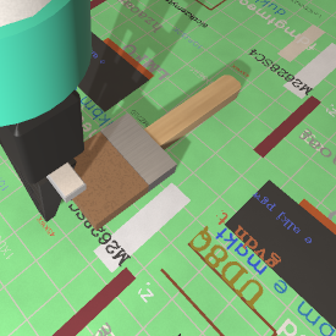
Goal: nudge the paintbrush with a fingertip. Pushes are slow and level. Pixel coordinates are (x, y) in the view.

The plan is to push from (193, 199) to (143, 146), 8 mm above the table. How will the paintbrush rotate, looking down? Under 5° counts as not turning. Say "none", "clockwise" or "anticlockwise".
none
